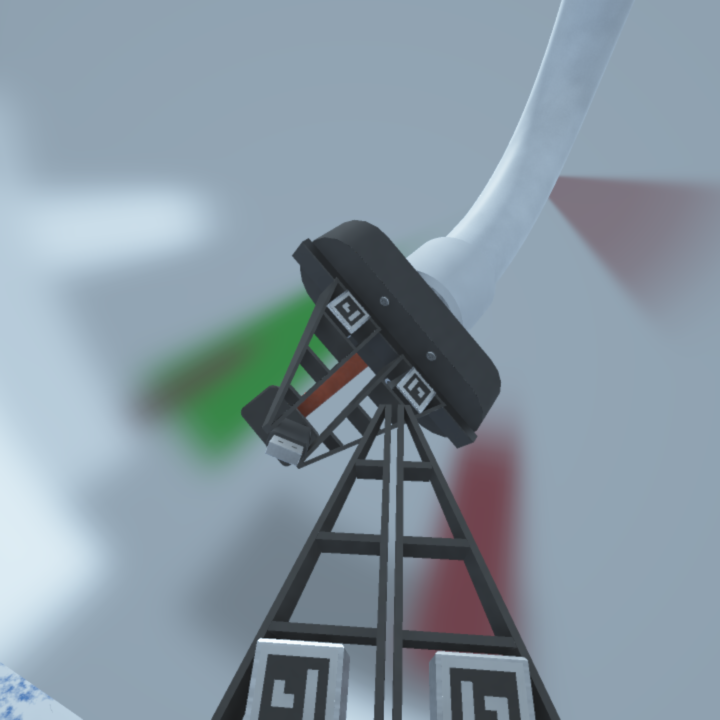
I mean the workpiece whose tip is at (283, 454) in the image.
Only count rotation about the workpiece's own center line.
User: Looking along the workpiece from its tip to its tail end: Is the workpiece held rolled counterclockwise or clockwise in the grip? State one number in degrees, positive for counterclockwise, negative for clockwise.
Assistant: 26

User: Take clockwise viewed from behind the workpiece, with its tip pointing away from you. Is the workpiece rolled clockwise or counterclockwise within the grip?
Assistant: clockwise

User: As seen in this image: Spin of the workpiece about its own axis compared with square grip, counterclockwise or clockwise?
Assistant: counterclockwise
